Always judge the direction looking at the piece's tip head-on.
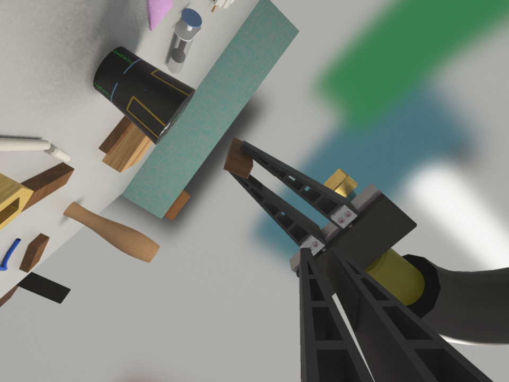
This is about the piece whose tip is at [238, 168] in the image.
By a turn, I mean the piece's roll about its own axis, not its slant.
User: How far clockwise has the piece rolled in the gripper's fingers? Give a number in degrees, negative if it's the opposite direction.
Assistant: -16
